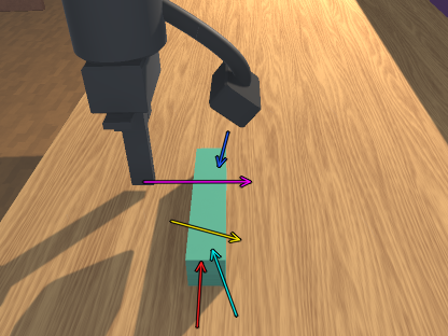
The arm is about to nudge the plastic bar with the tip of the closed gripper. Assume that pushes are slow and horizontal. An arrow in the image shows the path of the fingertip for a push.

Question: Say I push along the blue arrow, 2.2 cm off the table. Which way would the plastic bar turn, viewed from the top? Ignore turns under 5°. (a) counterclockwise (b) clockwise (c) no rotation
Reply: c
